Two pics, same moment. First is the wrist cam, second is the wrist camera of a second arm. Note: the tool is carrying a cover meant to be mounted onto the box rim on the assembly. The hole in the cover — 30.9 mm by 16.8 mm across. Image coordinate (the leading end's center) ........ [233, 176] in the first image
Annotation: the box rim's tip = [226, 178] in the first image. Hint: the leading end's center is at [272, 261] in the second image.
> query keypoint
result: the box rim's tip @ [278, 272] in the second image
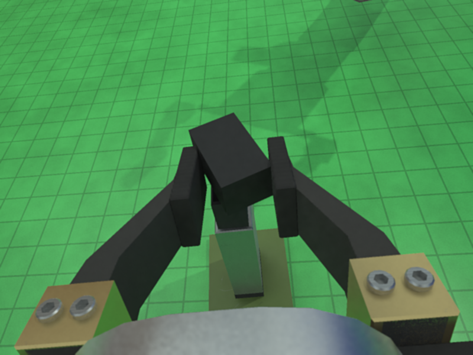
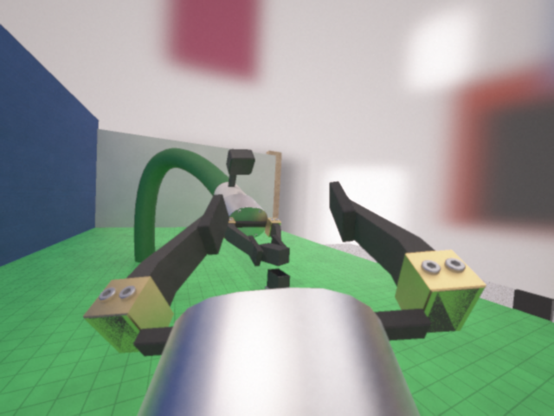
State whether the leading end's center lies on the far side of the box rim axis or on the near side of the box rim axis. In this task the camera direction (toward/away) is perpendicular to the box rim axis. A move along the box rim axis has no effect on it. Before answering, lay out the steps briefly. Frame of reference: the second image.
The second image: leading end at [272, 261], box rim at [278, 272]
The first image: leading end at [233, 176], box rim at [226, 178]
Let g be the gap along the axis, d the offset away from the second image's camera, and s the offset to the right in the second image
s ≈ -7.8 mm
In the second image it looks 12.6 mm out along the axis: 0.95 g + 0.32 d = 12.6
In the first image it looks 0.0 mm out along the axis: 0.63 g - 0.62 d + 0.46 s = 0.0
Solving: g = 11.3 mm, d = 5.7 mm
=> Far side

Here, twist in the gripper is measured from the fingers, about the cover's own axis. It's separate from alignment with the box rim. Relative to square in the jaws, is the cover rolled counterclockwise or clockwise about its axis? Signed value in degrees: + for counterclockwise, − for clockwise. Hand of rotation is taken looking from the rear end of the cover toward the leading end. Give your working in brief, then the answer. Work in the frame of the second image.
Across its leading end, its midline runs from [262, 258] to [283, 264]
Square in the fingers, that would run from [266, 257] to [279, 265]
So it's rolled about 23° counterclockwise
=> 23

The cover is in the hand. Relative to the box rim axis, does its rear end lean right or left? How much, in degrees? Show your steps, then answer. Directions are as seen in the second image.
Leading end at [272, 261]
10 mm back along its center line: [273, 253]
If it were straight, that would be at [273, 253]
The difference has a component of 0.0 px left
At about 0.81 px/mm, that's 0.0 / 0.81 = 0.0 mm
Its rear end leans asin(0.0 / 10) = 0° that way
=> 0°

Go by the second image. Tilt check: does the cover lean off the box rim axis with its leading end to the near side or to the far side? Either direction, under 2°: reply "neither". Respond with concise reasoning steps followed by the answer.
If it were straight, the cover would be seen about 74° from end-on
It's seen about 73° from end-on
Its rear end leans 74 - 73 = 1° to the near side, so its leading end points to the far side
=> neither

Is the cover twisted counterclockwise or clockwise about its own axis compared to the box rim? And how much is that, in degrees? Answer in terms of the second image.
Counterclockwise, 23°

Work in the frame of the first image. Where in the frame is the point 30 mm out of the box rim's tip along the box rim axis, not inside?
[216, 133]

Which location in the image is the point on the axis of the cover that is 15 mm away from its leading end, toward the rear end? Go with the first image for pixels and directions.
[229, 153]

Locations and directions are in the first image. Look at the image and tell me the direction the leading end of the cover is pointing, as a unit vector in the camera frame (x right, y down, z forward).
[0.11, 0.63, 0.77]

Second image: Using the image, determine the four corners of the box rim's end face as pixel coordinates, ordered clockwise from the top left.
[267, 269], [278, 268], [290, 275], [278, 277]

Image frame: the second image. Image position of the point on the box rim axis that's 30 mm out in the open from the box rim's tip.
[279, 247]

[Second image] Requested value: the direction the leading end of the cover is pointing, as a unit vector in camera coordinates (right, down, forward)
[-0.05, 1.00, 0.05]

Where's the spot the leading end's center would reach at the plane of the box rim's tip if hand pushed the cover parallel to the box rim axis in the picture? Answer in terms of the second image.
[272, 270]

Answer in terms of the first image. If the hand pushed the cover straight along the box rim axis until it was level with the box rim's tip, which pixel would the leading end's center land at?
[236, 191]
